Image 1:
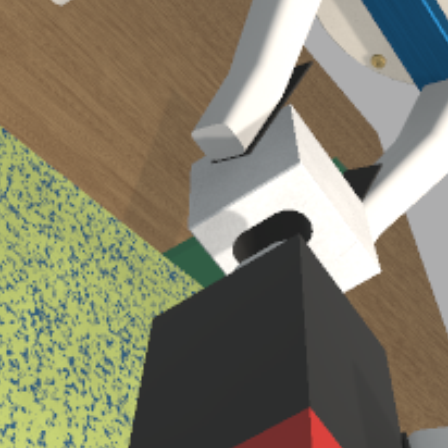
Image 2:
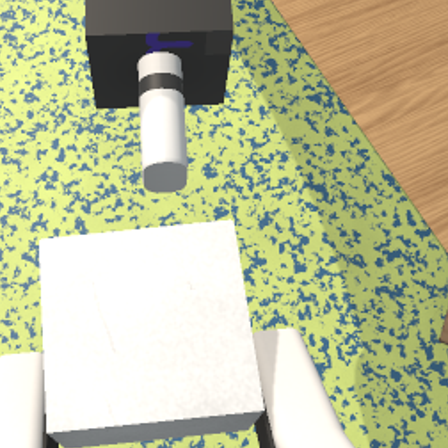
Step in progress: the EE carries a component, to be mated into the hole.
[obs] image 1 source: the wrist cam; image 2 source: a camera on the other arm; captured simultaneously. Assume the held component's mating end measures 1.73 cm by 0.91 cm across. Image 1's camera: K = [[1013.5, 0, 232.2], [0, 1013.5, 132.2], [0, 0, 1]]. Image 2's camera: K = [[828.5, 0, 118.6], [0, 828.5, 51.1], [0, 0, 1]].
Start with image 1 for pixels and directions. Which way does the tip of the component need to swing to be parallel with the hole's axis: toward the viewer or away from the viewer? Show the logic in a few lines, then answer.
Tip at [269, 268]
50 mm back along its center line: [269, 424]
If it were straight, that would be at [283, 436]
The difference has a component of 12.9 px toward the viewer
At about 4.77 px/mm, that's 12.9 / 4.77 = 2.7 mm
Its back end leans asin(2.7 / 50) = 3° that way, so its tip points away from the viewer
Answer: Toward
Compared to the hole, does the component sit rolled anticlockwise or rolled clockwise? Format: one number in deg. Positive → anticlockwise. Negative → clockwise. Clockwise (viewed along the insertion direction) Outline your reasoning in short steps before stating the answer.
Across its tip, its midline runs from [237, 286] to [302, 249]
Matched to the hole, that would run from [237, 286] to [302, 249]
So it's rolled about 0°
Answer: 0
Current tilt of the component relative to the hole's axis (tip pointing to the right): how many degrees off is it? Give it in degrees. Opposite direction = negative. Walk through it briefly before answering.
Tip at [269, 268]
50 mm back along its center line: [269, 424]
If it were straight, that would be at [283, 436]
The difference has a component of 12.9 px to the left
At about 6.15 px/mm, that's 12.9 / 6.15 = 2.1 mm
Its back end leans asin(2.1 / 50) = 2° that way, so its tip points to the right
Answer: 2
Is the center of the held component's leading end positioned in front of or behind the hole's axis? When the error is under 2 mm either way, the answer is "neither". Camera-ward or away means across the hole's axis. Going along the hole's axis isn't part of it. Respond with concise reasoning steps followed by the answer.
Image 1: tip at [269, 268], hole at [272, 240]
Image 2: tip at [165, 178], hole at [159, 252]
Let g be the gap along the axis, d the offset away from image 1's camera, and s the offset to the right in image 1
s ≈ -1.2 mm
In image 1 it looks 5.6 mm out along the axis: 0.53 g + 0.85 d = 5.6
In image 2 it looks 14.1 mm out along the axis: 0.96 g - 0.13 d + 0.25 s = 14.1
Solving: g = 14.7 mm, d = -2.5 mm
Answer: In front
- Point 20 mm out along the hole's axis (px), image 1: [277, 292]
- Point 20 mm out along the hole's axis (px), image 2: [148, 155]
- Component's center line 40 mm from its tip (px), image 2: [156, 11]
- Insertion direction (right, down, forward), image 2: [0.09, 0.86, -0.50]
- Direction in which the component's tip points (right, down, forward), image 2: [0.02, 0.86, -0.51]
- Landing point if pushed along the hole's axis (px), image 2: [174, 250]
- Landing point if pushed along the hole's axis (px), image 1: [266, 231]
